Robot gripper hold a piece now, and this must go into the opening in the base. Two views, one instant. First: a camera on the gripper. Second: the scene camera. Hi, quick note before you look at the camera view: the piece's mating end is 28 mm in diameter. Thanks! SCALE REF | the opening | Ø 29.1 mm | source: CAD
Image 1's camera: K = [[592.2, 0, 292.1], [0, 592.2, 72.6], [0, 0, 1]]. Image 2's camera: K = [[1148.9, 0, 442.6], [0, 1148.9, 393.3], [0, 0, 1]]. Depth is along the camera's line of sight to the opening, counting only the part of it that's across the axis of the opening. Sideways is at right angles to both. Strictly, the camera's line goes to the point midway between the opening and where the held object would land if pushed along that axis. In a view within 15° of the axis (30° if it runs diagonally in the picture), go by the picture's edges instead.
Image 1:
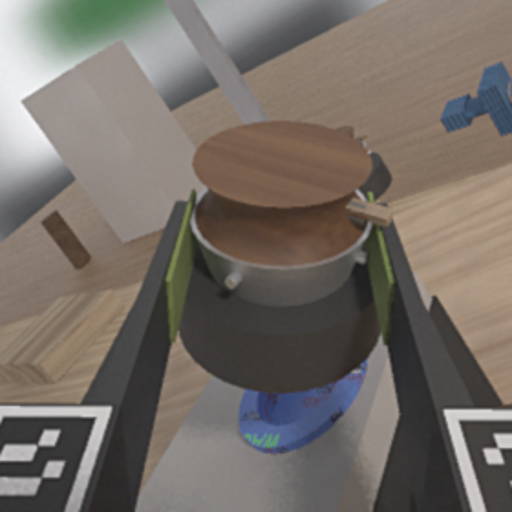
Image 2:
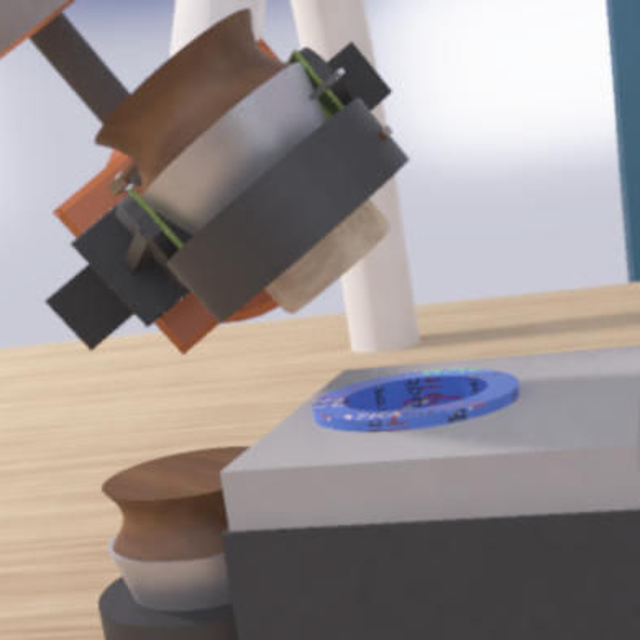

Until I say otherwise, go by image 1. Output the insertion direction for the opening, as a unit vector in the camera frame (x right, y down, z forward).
[0.52, 0.84, 0.18]
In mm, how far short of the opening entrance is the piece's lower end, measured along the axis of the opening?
24.5 mm
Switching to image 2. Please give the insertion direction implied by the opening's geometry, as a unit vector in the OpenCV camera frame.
[0.12, 0.97, 0.21]
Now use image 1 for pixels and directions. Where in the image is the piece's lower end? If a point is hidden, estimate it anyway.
(279, 332)
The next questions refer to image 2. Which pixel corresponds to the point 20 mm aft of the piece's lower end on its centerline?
(275, 195)
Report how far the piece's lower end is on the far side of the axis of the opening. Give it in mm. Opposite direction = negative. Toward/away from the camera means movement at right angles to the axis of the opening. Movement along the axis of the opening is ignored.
11.8
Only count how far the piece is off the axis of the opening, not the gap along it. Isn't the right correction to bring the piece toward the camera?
Yes
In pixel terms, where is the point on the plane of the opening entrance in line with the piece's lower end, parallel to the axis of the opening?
(357, 388)
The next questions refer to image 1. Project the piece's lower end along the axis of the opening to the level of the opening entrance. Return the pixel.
(328, 403)
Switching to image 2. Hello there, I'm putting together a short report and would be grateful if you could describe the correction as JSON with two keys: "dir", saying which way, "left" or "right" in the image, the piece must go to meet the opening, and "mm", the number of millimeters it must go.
{"dir": "right", "mm": 11.6}
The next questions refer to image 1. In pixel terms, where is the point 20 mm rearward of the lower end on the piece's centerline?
(280, 267)
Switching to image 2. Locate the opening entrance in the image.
(415, 392)
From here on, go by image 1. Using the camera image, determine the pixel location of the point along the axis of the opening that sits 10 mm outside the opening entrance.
(281, 353)
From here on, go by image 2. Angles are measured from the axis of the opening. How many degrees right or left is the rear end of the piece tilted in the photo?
33° left.
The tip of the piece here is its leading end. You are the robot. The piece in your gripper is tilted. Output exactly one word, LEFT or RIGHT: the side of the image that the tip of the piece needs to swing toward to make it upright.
LEFT
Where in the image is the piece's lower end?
(340, 271)
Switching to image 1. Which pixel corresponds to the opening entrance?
(299, 379)
